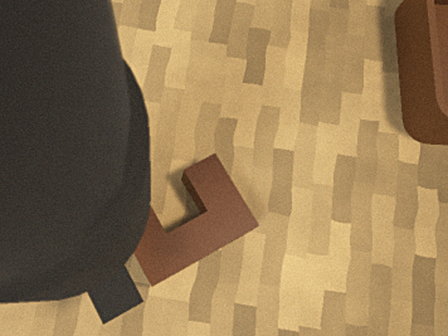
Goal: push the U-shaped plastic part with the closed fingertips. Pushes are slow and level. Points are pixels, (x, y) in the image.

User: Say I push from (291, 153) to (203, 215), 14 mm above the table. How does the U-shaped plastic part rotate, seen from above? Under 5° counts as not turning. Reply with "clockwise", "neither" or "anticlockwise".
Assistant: neither
